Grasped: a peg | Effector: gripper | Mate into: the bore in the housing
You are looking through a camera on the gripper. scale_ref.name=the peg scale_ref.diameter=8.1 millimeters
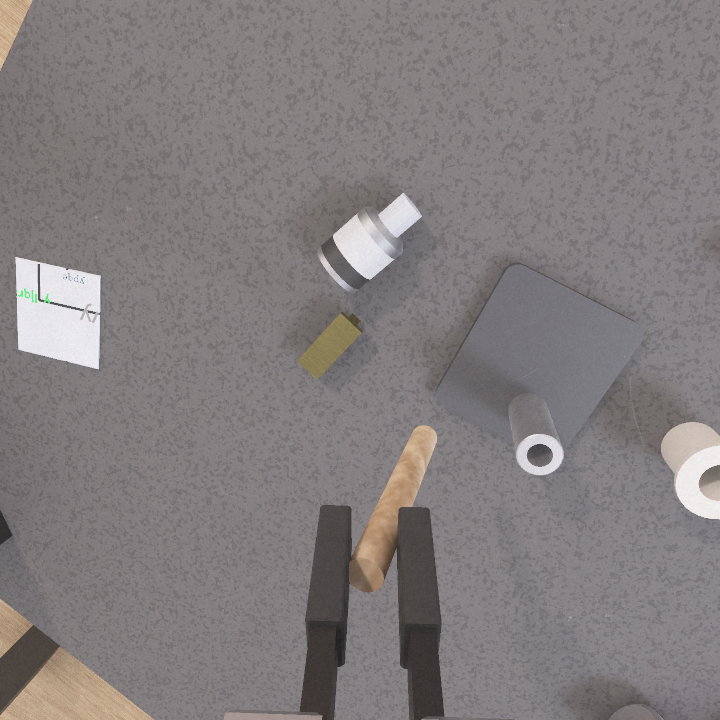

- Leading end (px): [424, 437]
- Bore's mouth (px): [539, 455]
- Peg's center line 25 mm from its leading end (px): [408, 473]
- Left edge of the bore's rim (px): [526, 455]
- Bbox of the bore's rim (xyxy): [526, 444, 552, 466]
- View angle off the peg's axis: 26°
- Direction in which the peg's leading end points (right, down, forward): [0.28, -0.29, 0.91]
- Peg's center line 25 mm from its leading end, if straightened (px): [417, 475]
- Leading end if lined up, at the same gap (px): [546, 481]
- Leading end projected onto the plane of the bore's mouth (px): [428, 415]
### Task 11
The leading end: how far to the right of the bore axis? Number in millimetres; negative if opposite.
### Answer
-37
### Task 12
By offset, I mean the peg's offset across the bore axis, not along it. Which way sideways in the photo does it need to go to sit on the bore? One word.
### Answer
right
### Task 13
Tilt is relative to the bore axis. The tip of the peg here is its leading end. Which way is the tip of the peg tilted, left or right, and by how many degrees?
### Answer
Right, 6 degrees
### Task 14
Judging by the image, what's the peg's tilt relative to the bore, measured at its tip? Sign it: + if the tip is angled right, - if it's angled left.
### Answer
6°
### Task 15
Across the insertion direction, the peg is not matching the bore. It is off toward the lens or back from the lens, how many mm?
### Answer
Toward the lens, 16 mm.
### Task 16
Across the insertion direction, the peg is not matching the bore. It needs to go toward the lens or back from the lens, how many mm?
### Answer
Back from the lens, 16 mm.
